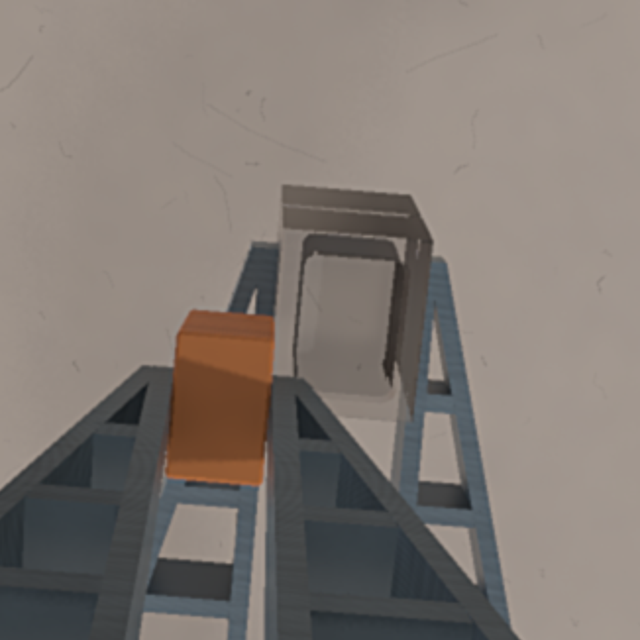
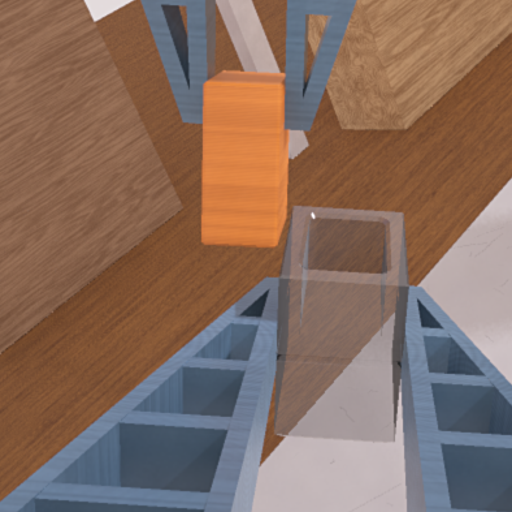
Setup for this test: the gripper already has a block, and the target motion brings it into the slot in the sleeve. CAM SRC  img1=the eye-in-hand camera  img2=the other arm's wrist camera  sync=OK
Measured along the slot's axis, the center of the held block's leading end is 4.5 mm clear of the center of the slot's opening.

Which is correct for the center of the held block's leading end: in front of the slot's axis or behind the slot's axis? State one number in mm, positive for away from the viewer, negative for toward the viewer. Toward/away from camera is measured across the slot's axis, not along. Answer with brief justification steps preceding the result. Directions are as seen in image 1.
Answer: Image 1: leading end at [226, 376], slot at [349, 328]
Image 2: leading end at [246, 231], slot at [346, 241]
Let g be the gap along the axis, d the offset away from image 1's camera, and s the offset to the right in image 1
s ≈ -18.1 mm
In image 1 it looks 3.7 mm out along the axis: 0.31 g + 0.94 d + 0.14 s = 3.7
In image 2 it looks 0.6 mm out along the axis: 0.89 g - 0.46 d + 0.06 s = 0.6
Solving: g = 4.5 mm, d = 5.1 mm
Answer: 5.1

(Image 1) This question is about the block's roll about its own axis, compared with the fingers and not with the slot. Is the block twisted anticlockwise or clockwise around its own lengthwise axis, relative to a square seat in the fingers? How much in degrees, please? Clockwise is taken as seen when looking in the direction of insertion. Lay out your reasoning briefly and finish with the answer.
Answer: Across its leading end, its midline runs from [187, 372] to [266, 379]
Square in the fingers, that would run from [187, 373] to [266, 379]
So it's rolled about 0°
Answer: 0 degrees

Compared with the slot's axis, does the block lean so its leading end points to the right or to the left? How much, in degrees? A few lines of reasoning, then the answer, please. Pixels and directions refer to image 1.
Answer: Leading end at [226, 376]
20 mm back along its center line: [221, 400]
If it were straight, that would be at [221, 428]
The difference has a component of 1.1 px to the right
At about 7.68 px/mm, that's 1.1 / 7.68 = 0.1 mm
Its back end leans asin(0.1 / 20) = 0° that way
Answer: 0 degrees

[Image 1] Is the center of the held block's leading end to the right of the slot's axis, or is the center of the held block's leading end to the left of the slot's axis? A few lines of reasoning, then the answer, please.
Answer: Leading end at [226, 376], slot at [349, 328]
Gap along the axis ≈ 4.5 mm
Pushed straight in, it lands at [227, 366]
Its miss has a component of 122.9 px to the left
Scale that way ≈ 6.79 px/mm
Offset = 122.9 / 6.79 = 18.1 mm
Answer: left

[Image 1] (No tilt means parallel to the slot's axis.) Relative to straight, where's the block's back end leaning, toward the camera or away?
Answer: It's leaning toward the camera.

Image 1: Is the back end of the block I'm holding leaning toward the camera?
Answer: Yes.
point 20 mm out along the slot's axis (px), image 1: [357, 374]
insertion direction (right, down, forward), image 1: [0.02, -0.23, 0.97]
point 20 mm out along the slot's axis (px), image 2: [352, 138]
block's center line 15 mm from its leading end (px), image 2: [248, 145]
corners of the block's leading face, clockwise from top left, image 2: [221, 216], [283, 219], [274, 248], [203, 244]
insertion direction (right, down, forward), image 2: [-0.05, 0.93, 0.38]
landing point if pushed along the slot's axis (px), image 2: [245, 254]

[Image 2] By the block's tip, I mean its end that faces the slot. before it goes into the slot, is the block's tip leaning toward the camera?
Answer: yes

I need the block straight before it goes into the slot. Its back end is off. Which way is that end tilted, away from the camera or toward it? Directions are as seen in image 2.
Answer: Away from the camera.
